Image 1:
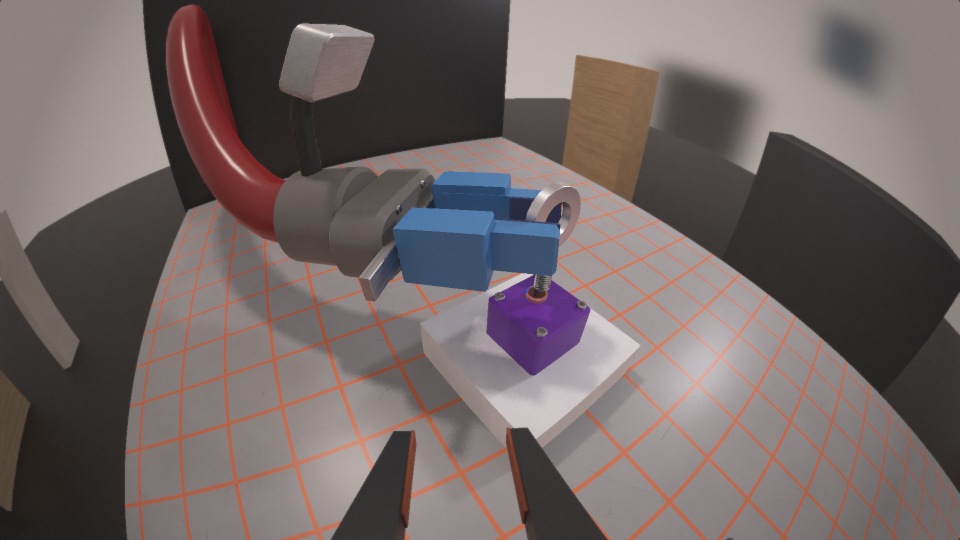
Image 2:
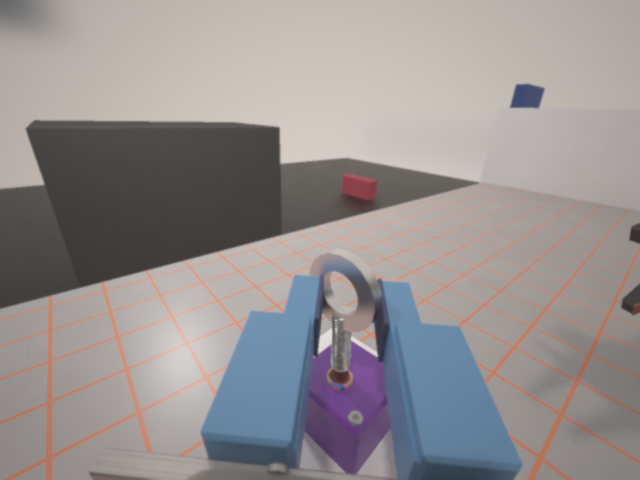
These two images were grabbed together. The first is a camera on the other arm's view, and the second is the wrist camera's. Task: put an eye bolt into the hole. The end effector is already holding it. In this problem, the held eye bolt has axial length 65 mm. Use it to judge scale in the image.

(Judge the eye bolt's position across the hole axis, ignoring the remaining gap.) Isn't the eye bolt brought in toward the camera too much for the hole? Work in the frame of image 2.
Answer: No
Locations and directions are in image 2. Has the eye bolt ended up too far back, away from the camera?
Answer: Yes
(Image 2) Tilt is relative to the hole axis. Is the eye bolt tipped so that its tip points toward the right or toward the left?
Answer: Its tip points toward the right.
